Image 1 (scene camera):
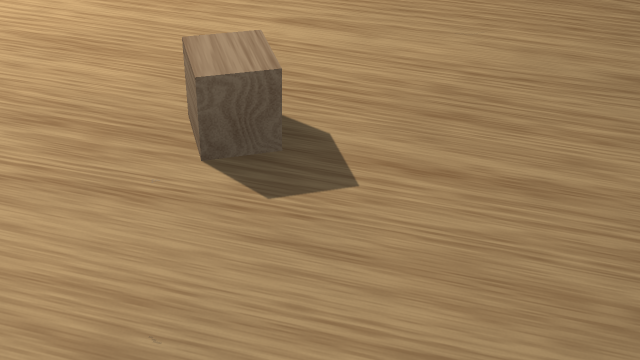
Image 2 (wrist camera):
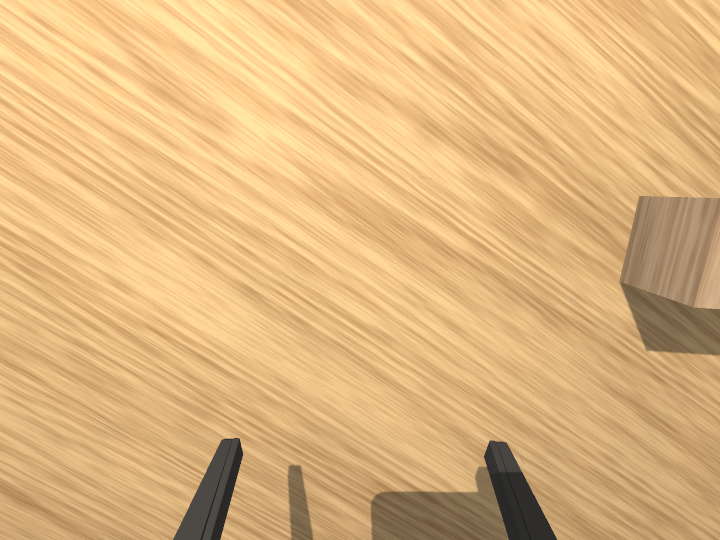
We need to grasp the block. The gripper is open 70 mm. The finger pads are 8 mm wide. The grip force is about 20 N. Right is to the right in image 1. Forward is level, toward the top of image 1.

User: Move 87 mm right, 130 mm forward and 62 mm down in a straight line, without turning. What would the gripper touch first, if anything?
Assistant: The block
